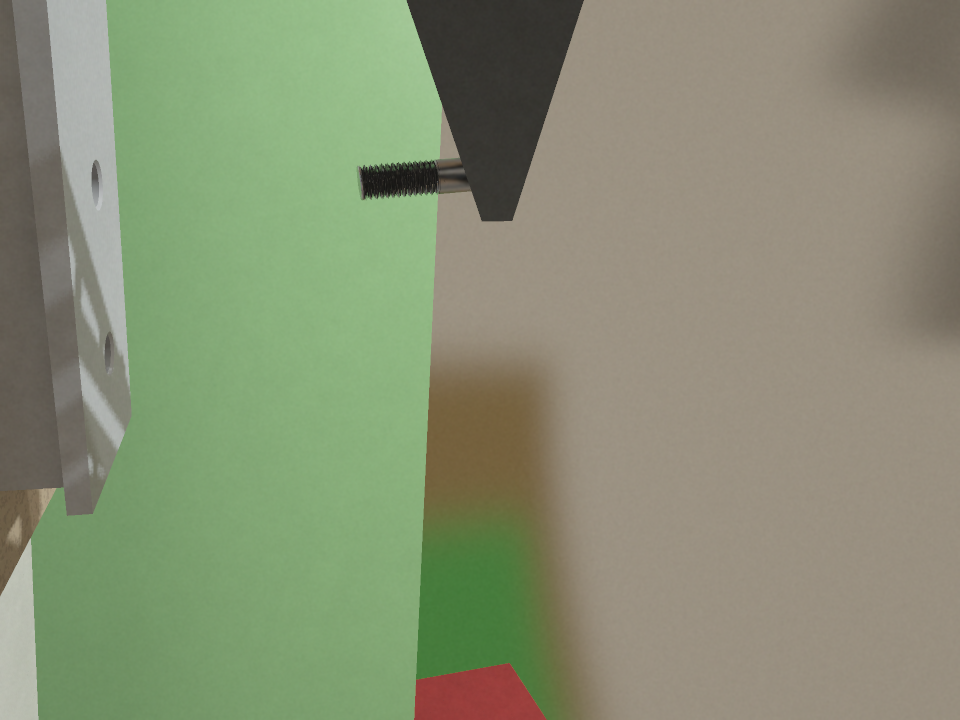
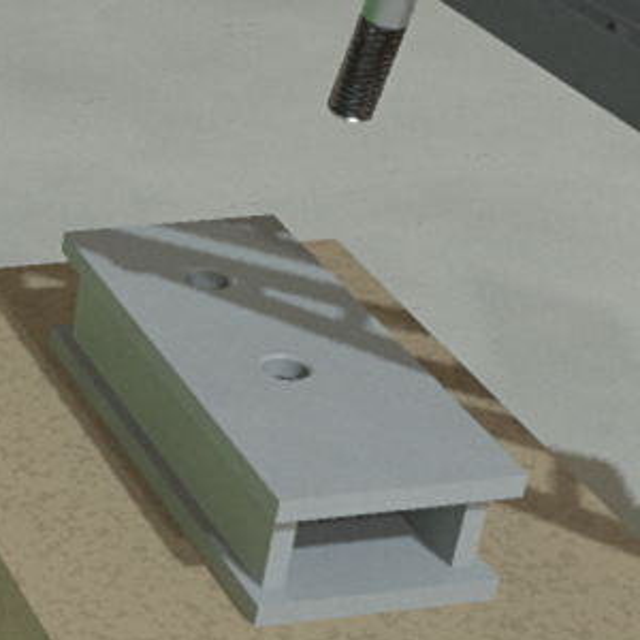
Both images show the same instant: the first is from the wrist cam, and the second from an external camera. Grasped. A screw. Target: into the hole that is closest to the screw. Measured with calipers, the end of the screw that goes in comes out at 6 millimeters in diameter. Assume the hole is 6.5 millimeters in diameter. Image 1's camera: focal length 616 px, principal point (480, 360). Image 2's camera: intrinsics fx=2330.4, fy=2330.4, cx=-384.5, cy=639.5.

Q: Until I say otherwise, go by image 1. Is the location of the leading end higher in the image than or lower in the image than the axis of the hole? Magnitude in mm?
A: higher, 4.3 mm

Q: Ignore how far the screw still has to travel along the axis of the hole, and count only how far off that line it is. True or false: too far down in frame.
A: False

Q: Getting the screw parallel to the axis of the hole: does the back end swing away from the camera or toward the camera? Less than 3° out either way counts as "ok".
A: away

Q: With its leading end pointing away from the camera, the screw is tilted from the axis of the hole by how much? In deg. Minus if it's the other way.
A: +5

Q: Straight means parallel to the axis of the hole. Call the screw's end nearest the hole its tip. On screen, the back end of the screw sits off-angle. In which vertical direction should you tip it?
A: Down

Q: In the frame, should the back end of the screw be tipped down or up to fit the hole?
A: down

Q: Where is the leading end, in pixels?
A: (359, 183)

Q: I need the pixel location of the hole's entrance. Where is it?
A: (97, 185)

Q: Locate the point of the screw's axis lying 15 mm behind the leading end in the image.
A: (445, 176)

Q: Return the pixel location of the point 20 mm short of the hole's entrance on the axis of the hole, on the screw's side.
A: (242, 198)

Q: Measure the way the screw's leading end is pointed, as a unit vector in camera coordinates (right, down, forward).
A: [-0.96, 0.15, -0.23]

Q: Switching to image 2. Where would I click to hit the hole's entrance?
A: (285, 367)

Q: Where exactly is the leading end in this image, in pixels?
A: (349, 110)

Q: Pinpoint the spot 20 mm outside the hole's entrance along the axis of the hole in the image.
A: (312, 231)

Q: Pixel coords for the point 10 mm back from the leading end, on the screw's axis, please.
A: (376, 39)

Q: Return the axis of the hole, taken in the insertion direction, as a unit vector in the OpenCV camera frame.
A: [-0.01, 0.81, 0.58]

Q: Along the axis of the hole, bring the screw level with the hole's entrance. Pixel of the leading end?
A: (294, 382)

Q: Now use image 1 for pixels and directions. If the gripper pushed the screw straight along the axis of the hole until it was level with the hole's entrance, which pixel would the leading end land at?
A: (96, 155)
